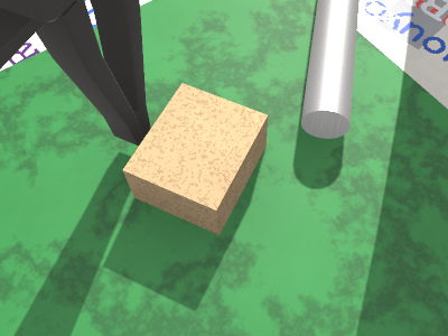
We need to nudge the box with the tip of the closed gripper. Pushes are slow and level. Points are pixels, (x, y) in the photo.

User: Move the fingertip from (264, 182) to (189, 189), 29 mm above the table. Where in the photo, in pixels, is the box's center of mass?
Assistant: (200, 156)

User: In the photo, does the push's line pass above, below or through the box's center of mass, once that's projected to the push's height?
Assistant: Below it

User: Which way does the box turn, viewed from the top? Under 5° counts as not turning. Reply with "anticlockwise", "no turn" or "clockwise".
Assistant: clockwise
